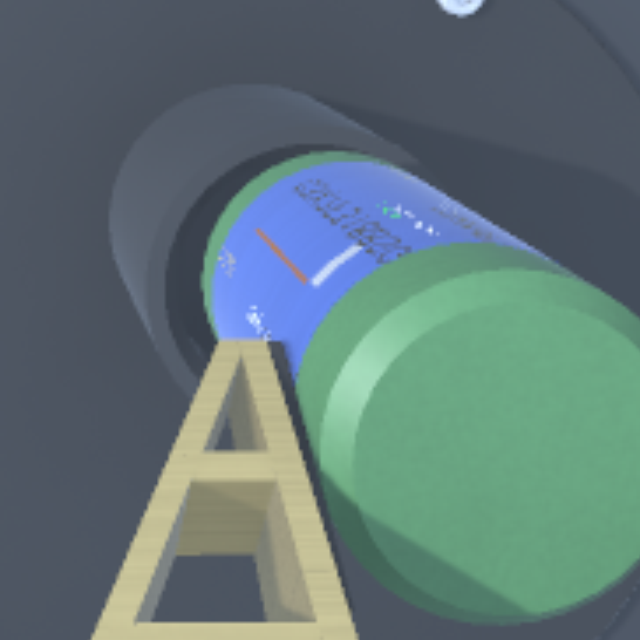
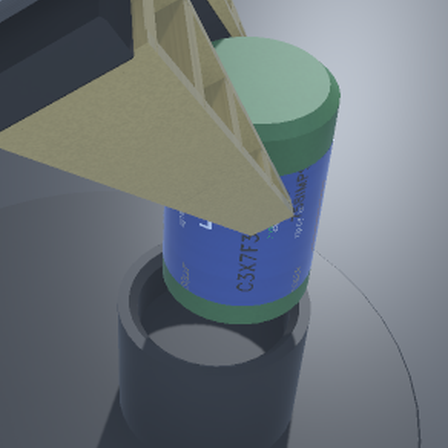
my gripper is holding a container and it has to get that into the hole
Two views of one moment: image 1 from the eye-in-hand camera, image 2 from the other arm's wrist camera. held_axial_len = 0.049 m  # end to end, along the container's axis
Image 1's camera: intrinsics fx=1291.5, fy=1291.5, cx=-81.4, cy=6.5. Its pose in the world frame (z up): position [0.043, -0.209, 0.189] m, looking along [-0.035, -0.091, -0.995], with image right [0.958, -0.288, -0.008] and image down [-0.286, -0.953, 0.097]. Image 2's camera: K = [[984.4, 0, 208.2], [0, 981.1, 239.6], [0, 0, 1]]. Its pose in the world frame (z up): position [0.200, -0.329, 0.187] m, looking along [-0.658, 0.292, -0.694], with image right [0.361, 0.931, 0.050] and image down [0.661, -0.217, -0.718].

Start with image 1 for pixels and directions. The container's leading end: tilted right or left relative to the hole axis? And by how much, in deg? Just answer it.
0 degrees
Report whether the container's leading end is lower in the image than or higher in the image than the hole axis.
Higher
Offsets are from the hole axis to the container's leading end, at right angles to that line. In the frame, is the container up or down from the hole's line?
It's up from the line in the frame.
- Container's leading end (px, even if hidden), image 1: [326, 273]
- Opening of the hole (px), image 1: [310, 287]
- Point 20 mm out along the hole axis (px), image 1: [365, 345]
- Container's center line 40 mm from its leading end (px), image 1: [469, 414]
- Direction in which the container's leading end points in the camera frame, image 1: [0.01, -0.10, 1.00]
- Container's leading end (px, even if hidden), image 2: [235, 275]
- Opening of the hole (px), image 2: [214, 300]
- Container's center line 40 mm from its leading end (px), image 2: [250, 119]
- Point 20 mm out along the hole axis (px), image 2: [219, 231]
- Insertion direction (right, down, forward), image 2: [-0.05, 0.72, 0.69]
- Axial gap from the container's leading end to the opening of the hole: 7 mm
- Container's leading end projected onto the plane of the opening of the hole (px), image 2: [232, 298]
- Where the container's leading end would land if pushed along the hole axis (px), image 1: [309, 256]
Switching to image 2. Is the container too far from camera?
Yes
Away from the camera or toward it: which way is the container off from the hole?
away
